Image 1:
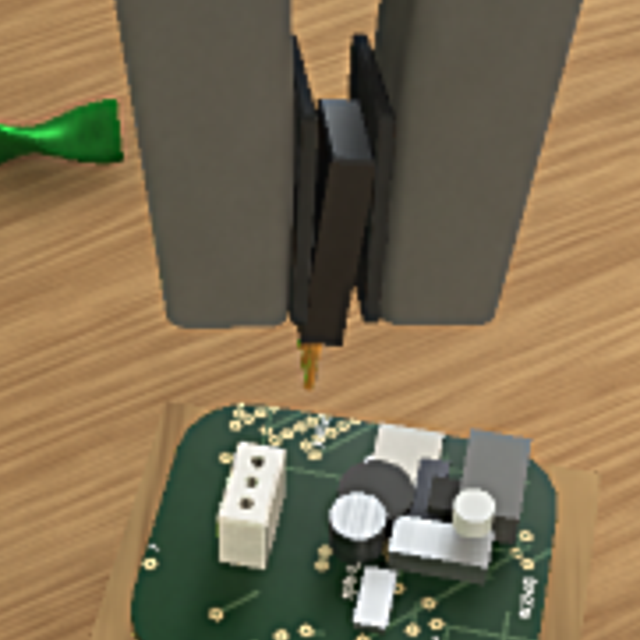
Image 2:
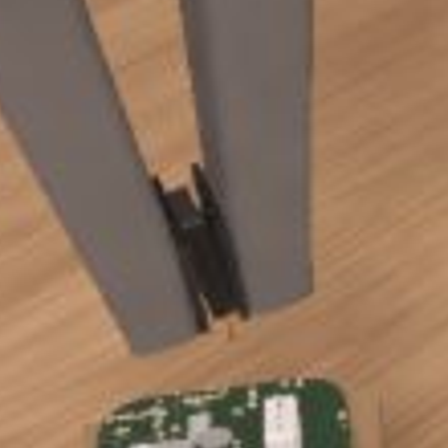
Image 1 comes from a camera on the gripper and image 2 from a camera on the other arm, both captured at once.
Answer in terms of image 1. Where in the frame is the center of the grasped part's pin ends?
(305, 366)

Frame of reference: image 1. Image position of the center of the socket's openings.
(251, 482)

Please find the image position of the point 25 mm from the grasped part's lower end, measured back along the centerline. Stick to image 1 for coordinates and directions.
(346, 130)

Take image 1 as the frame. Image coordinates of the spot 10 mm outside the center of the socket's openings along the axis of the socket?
(250, 415)

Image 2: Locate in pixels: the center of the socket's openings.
(279, 415)

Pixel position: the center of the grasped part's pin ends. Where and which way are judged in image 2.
(228, 327)

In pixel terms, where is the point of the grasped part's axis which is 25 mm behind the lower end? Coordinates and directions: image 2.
(182, 207)

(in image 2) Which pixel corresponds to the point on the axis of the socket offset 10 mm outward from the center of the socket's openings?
(270, 365)

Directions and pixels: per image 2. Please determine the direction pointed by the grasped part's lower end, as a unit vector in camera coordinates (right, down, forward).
[0.12, 0.73, 0.67]

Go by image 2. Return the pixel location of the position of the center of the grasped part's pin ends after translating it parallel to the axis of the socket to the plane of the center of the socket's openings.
(246, 419)

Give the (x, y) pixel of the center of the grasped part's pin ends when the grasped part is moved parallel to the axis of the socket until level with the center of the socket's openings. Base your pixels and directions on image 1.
(303, 491)

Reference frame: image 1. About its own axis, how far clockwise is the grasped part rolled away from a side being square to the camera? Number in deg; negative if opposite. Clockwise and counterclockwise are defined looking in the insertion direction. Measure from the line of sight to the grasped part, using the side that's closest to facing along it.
-13

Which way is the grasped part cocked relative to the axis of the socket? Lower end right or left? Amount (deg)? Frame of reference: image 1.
Left, 7°

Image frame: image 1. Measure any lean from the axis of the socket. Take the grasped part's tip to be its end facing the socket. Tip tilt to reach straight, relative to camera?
6° away from the camera.

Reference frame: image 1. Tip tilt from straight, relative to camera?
6° toward the camera.

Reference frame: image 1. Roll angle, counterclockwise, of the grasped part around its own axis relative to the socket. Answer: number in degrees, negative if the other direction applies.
17

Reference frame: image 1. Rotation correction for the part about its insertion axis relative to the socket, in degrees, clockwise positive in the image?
+17

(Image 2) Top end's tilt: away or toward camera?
toward

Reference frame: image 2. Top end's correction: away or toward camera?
away
